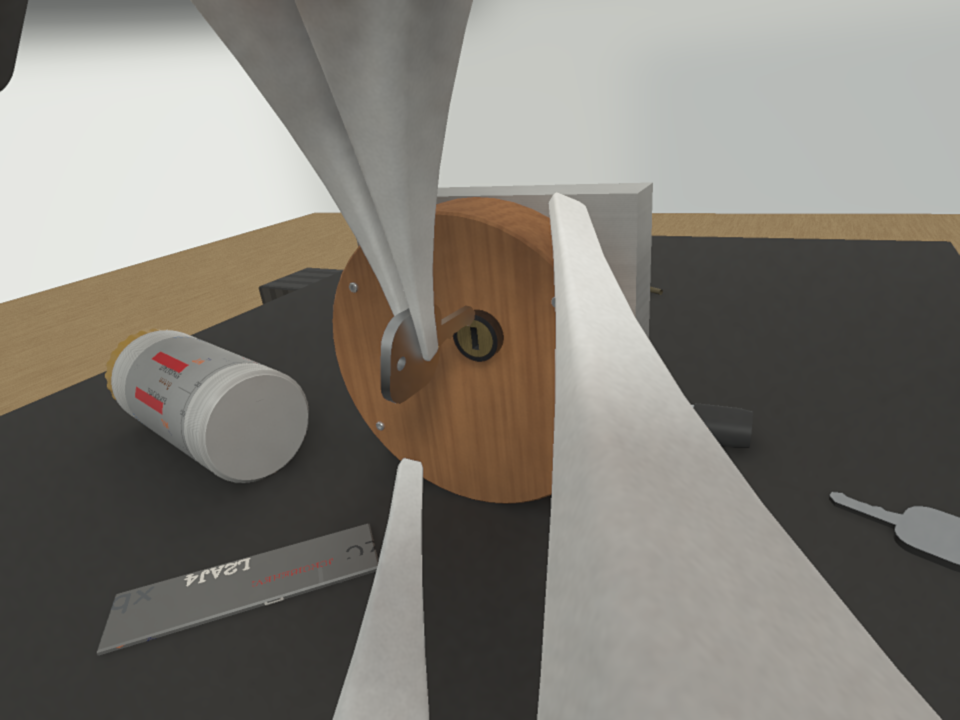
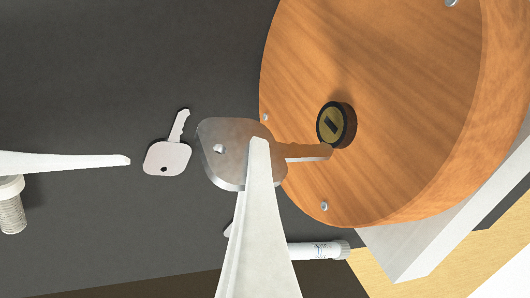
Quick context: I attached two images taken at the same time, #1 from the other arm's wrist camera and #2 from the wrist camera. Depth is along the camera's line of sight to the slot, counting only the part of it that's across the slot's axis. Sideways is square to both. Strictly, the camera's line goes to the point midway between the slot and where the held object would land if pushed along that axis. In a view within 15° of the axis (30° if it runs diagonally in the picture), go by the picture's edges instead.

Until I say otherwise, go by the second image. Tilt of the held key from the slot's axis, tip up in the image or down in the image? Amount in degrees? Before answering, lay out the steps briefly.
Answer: Tip at (330, 149)
30 mm back along its center line: (258, 151)
If it were straight, that would be at (257, 147)
The difference has a component of 3.7 px down in the image
At about 3.19 px/mm, that's 3.7 / 3.19 = 1.2 mm
Its back end leans asin(1.2 / 30) = 2° that way, so its tip points up in the image
=> Up, 2°

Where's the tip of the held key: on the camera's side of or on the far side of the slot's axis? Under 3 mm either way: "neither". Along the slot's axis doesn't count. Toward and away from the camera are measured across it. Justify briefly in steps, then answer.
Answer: The second image: tip at (330, 149), slot at (330, 124)
The first image: tip at (471, 314), slot at (474, 338)
Let g be the gap along the axis, d the offset away from the second image's camera, and s the offset downward in the second image
s ≈ 9.0 mm
In the second image it looks -0.8 mm out along the axis: 0.76 g + 0.65 d - 0.03 s = -0.8
In the first image it looks -6.8 mm across the axis (down is positive): 1.0 d + 0.04 s = -6.8
Solving: g = 5.4 mm, d = -7.2 mm
=> Camera's side

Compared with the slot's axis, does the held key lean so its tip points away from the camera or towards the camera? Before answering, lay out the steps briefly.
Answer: If it were straight, the held key would be seen about 49° from end-on
It's seen about 48° from end-on
Its back end leans 49 - 48 = 1° towards the camera, so its tip points away from the camera
=> Away

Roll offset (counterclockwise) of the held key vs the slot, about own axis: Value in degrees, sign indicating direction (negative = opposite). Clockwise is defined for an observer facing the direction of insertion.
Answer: -10

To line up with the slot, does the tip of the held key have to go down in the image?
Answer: No

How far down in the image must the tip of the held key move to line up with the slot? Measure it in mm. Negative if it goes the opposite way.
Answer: -9.0
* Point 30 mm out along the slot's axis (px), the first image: (429, 374)
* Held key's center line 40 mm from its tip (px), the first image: (404, 357)
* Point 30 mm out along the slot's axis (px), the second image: (262, 120)
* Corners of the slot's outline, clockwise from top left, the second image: (326, 115), (338, 128), (334, 134), (323, 121)
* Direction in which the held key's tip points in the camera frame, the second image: [0.84, -0.02, 0.53]
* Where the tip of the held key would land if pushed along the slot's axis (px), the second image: (342, 149)
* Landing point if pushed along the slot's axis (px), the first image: (479, 309)

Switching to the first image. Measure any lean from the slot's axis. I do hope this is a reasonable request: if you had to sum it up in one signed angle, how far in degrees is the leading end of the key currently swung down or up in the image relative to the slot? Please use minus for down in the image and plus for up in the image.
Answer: -2°
